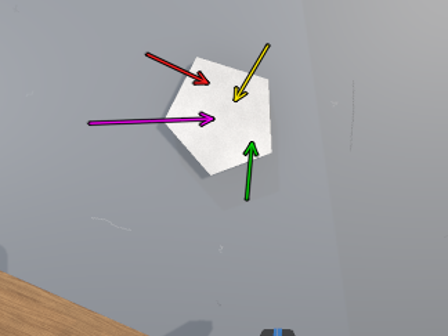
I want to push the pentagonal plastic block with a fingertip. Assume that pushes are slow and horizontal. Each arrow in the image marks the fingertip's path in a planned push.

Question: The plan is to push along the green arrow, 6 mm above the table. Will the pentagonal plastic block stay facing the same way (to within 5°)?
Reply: No
